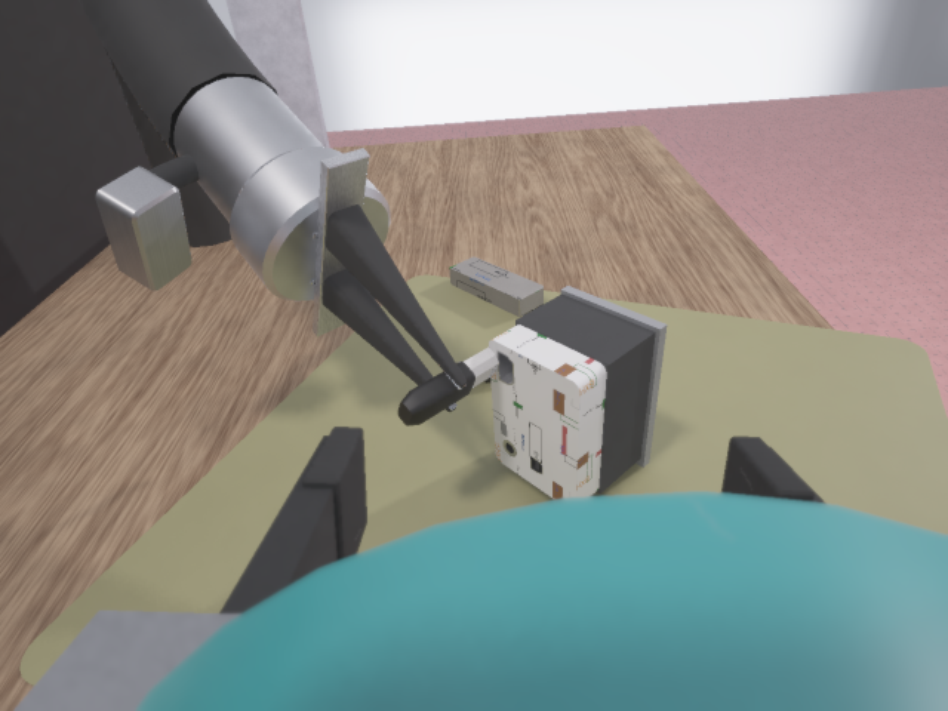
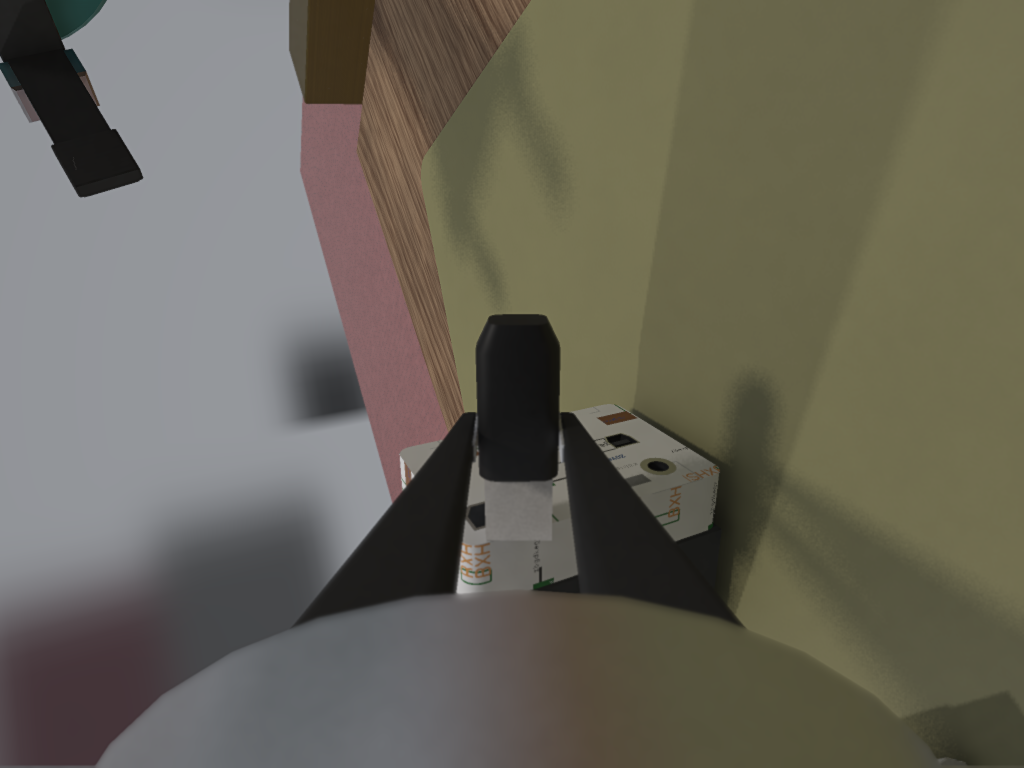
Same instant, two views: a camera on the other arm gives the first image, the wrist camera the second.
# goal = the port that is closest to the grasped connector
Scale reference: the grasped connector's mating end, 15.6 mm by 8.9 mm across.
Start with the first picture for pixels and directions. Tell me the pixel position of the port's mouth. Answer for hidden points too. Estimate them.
(505, 369)
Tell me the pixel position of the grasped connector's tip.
(490, 362)
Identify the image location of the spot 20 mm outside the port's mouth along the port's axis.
(475, 388)
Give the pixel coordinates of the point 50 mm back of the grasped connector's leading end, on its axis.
(410, 410)
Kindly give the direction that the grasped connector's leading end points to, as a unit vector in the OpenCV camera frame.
[0.73, -0.43, 0.53]
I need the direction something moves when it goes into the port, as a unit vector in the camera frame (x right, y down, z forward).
[0.73, -0.43, 0.53]
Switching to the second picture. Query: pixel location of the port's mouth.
(497, 510)
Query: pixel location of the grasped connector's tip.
(518, 530)
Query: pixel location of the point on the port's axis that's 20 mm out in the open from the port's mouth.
(496, 440)
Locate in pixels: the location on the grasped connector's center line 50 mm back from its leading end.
(517, 334)
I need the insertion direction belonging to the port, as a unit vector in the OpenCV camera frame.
[0.00, 0.93, 0.35]
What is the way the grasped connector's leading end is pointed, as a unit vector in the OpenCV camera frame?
[0.00, 0.93, 0.35]
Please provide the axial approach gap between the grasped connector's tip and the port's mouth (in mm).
0.2 mm
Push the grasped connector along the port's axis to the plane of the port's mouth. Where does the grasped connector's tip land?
(518, 530)
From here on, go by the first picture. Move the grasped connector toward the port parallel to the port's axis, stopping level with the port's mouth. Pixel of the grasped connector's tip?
(490, 362)
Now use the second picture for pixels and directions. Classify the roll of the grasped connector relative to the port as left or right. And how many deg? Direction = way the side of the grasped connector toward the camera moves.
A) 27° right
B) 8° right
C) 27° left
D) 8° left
C
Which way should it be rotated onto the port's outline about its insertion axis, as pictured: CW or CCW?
CCW
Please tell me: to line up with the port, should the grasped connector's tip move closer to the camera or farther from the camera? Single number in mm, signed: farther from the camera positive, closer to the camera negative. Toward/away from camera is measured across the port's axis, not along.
9.1
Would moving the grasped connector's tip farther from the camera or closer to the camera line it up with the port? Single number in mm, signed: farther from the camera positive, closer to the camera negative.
9.1
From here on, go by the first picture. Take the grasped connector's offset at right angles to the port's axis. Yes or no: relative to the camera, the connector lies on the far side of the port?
Yes
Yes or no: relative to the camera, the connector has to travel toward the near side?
Yes
